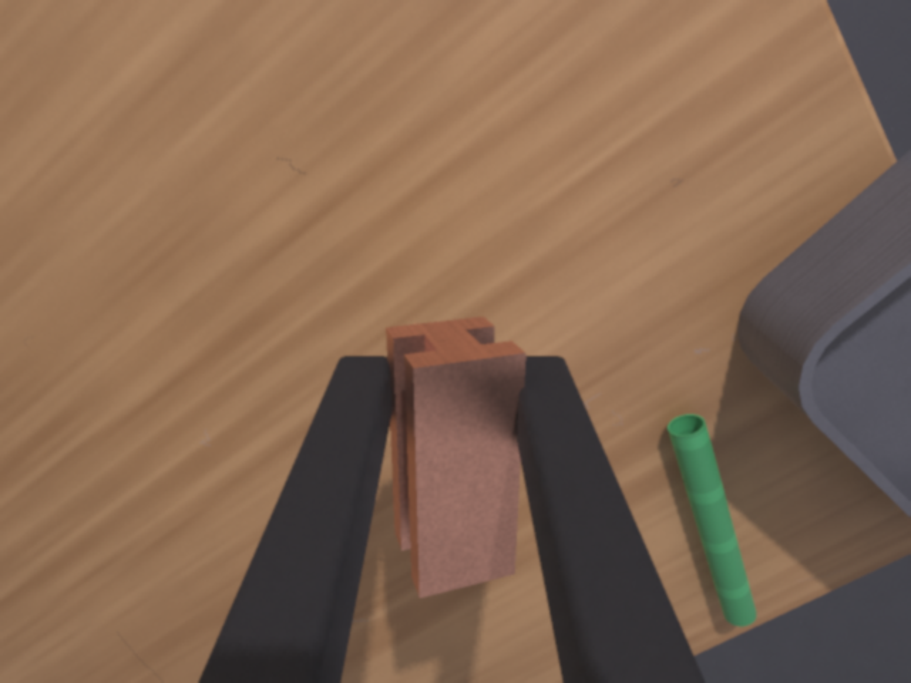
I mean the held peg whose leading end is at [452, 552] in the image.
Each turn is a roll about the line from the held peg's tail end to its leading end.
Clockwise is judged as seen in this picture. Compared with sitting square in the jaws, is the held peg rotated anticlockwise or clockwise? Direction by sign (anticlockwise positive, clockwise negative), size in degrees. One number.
19
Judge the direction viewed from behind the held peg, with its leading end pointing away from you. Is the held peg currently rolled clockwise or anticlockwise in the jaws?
Anticlockwise
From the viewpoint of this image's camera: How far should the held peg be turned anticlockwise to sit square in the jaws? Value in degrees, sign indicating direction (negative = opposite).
-19
